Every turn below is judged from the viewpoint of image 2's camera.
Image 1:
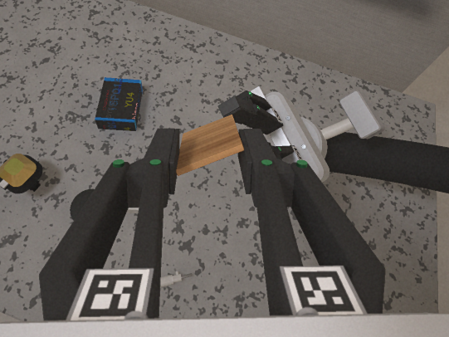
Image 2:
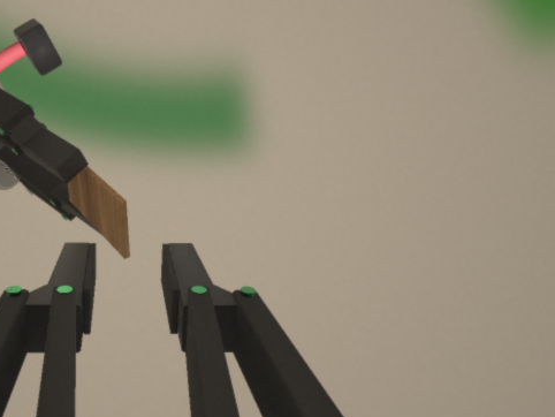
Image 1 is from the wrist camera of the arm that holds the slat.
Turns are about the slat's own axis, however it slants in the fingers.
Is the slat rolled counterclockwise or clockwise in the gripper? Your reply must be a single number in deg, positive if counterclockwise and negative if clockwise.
-22

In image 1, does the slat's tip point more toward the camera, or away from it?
Away

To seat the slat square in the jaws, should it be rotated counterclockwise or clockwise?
Counterclockwise
